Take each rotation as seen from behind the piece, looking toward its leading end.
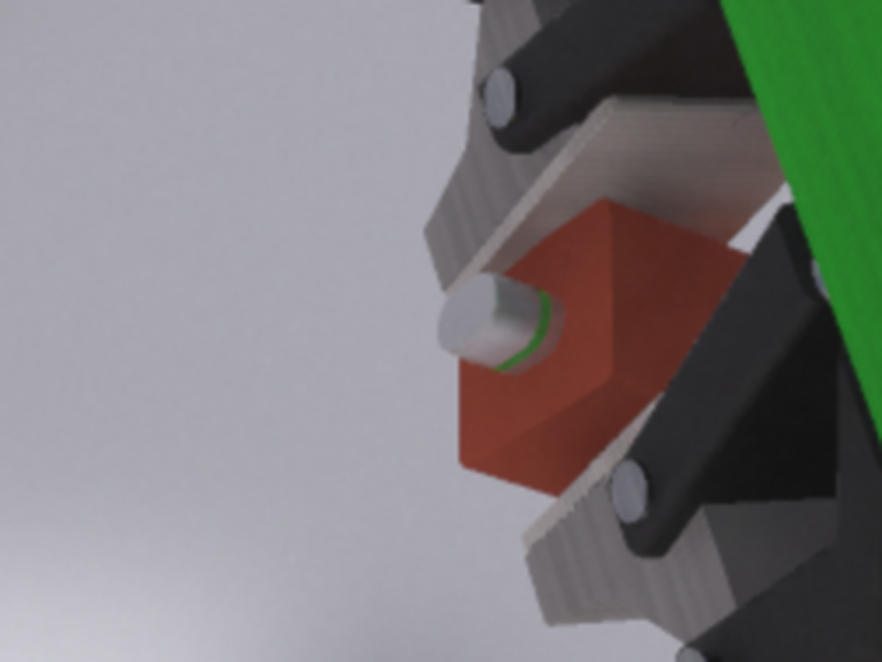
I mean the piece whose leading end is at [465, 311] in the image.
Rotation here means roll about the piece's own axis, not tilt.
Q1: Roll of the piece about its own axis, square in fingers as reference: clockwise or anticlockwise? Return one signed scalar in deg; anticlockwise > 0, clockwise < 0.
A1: 7.4

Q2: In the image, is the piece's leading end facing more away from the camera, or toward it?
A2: toward
